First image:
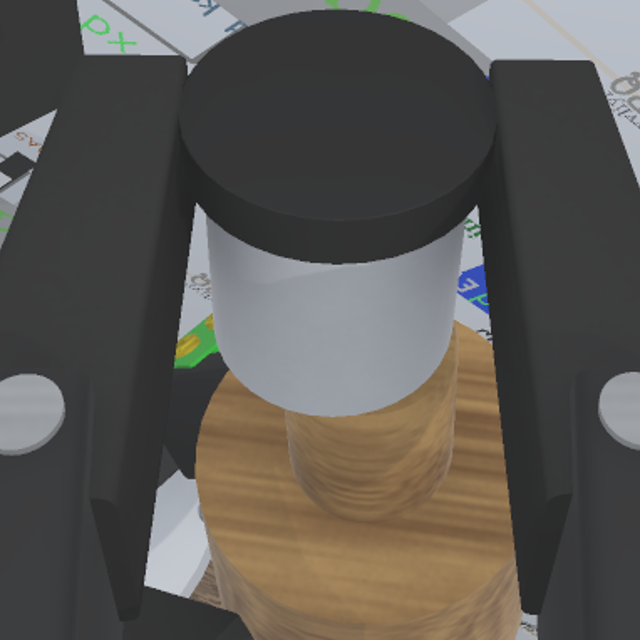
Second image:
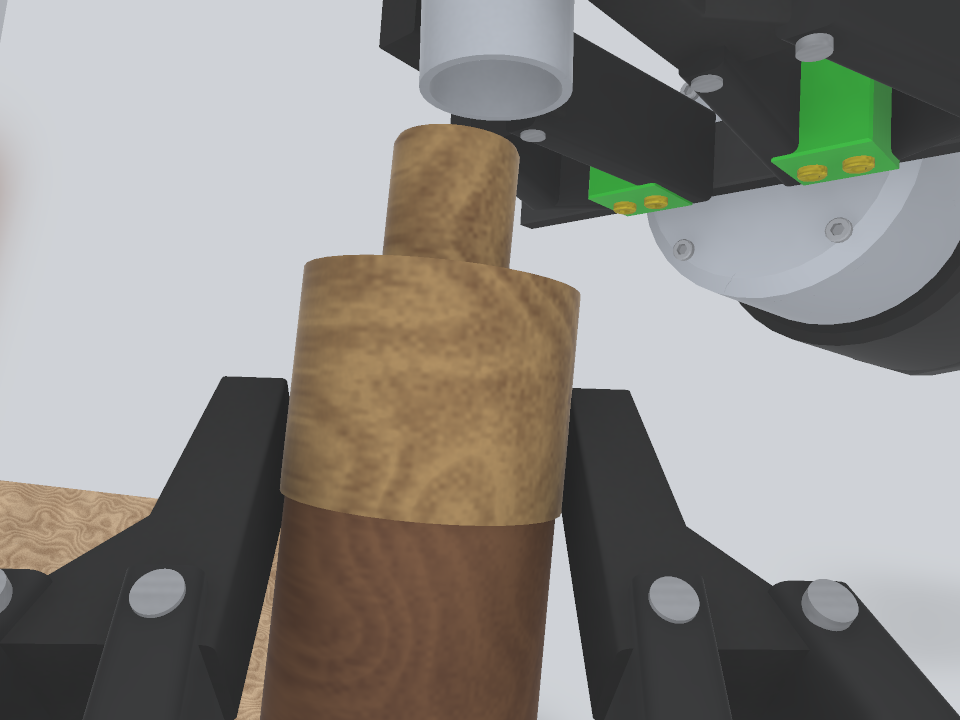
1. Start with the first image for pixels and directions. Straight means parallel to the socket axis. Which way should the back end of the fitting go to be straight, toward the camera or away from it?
Toward the camera, by 3°.
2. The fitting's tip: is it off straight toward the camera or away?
Toward, by 3°.
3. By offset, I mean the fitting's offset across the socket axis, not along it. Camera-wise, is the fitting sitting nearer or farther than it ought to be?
farther
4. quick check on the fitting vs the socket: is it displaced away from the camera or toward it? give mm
away from the camera, 3.7 mm
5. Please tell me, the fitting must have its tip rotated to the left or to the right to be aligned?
To the right.
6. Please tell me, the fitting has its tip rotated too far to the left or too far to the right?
Too far to the left.
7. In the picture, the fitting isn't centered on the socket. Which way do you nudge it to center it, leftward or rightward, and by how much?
Leftward, 3.2 mm
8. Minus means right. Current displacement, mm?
-3.2 mm
